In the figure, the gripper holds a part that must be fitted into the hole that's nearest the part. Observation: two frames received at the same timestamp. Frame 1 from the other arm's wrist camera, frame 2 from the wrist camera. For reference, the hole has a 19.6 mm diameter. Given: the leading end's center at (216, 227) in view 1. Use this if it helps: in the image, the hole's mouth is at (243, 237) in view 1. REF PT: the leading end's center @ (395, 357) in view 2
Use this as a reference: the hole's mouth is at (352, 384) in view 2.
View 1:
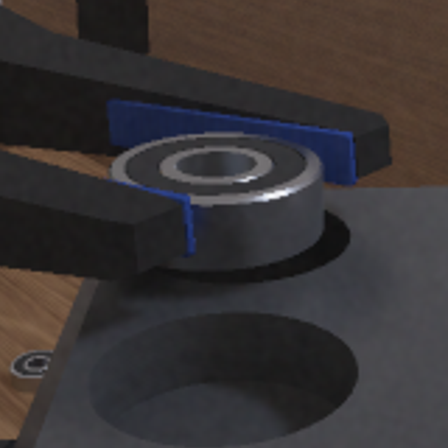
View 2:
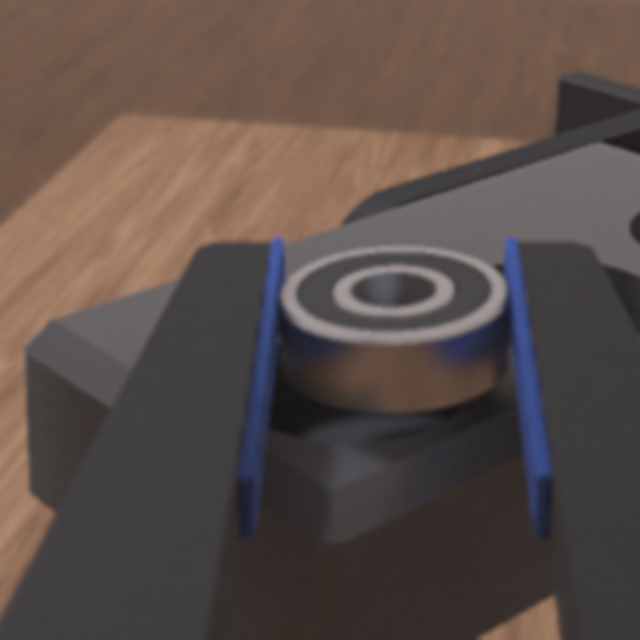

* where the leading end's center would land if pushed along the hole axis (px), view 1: (217, 250)
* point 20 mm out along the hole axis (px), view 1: (237, 24)
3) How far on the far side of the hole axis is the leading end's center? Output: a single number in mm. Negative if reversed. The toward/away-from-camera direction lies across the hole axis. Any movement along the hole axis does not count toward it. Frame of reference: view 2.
0.2
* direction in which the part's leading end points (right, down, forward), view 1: [-0.01, 0.99, 0.16]
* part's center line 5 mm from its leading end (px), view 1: (216, 173)
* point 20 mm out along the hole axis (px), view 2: (351, 149)
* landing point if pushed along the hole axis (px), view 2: (395, 382)
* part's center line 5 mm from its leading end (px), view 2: (394, 299)
